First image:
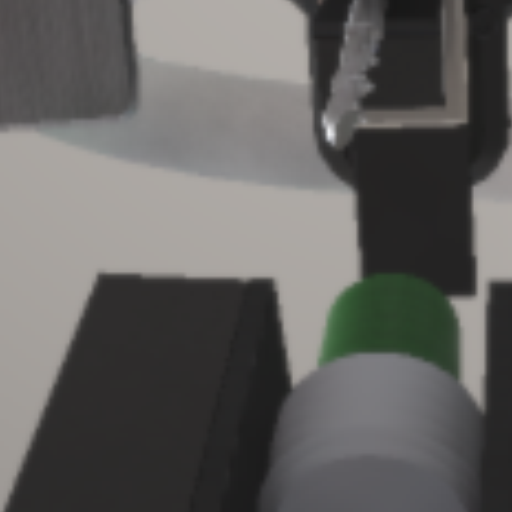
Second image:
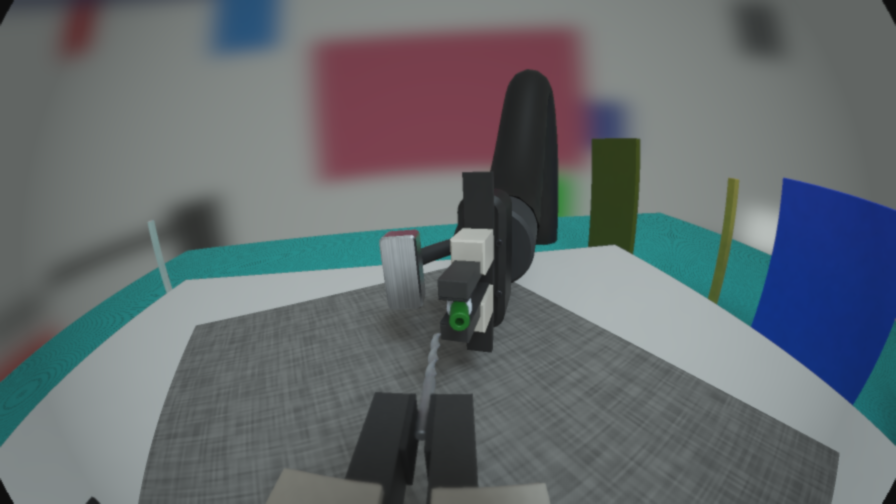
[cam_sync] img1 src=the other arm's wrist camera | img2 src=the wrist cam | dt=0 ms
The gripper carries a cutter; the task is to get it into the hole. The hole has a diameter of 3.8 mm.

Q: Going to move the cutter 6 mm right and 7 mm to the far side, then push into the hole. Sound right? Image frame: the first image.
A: Yes. It's already straight, so go ahead.
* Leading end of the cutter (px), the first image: (344, 129)
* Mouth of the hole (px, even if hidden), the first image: (393, 330)
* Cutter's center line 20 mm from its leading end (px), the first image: (358, 61)
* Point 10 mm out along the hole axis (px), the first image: (399, 271)
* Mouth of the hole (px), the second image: (459, 322)
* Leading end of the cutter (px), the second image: (436, 335)
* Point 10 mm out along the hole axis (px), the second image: (459, 333)
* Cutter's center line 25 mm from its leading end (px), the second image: (430, 373)
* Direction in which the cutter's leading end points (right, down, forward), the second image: [0.04, -0.22, 0.97]
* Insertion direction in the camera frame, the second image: [0.03, -0.24, 0.97]
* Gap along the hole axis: 19 mm
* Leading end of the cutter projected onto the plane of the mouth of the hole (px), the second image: (439, 314)
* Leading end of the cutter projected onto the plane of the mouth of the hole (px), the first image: (321, 215)
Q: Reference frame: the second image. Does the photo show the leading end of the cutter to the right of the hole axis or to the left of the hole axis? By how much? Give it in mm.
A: 9 mm left
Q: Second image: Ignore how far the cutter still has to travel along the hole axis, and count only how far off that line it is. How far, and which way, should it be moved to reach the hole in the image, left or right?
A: 9 mm right
